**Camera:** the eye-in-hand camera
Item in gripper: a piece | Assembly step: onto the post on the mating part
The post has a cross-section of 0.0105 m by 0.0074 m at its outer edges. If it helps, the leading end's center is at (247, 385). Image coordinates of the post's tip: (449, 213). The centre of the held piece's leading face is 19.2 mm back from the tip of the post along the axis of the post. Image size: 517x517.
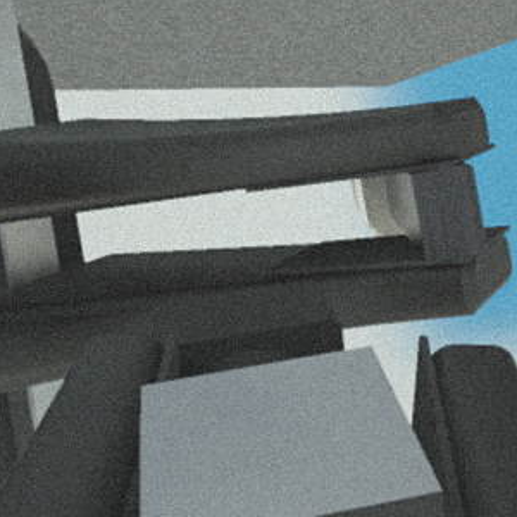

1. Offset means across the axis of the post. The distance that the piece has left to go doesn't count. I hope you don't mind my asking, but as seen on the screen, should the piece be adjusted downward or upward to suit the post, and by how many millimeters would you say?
Upward, 13.7 mm

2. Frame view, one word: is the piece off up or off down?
down

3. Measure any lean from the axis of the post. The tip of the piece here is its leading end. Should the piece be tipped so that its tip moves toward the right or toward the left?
Its tip should move toward the right.

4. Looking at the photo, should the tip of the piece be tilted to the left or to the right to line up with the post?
To the right.

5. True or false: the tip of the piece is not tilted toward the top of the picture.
False

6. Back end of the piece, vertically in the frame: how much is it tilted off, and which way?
8.8°, down

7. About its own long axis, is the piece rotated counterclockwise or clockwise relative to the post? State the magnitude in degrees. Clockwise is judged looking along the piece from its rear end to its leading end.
Clockwise, 3.1 degrees

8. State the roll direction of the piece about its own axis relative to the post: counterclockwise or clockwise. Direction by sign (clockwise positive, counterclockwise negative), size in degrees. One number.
+3.1

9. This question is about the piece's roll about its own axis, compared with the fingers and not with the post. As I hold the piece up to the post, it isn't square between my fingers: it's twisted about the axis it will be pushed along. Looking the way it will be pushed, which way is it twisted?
Counterclockwise

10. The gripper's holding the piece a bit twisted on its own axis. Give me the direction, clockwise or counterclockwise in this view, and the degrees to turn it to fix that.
Clockwise, 7.7°
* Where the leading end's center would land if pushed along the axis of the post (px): (258, 331)
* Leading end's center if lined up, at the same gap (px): (485, 239)
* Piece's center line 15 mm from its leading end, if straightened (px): (235, 450)
